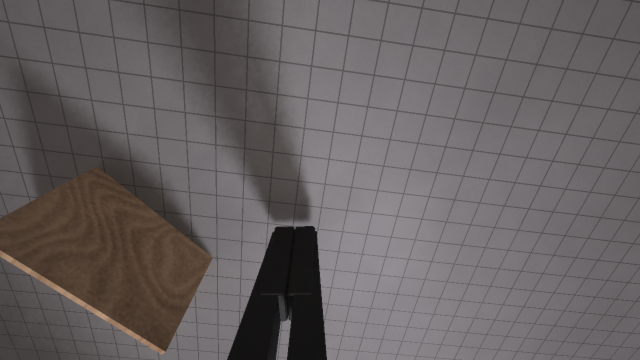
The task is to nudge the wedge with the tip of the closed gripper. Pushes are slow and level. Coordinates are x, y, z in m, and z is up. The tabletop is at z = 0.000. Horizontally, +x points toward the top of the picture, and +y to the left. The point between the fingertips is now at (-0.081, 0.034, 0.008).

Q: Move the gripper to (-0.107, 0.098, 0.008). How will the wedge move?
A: It slides, and turns clockwise by about 50° (seen from above).
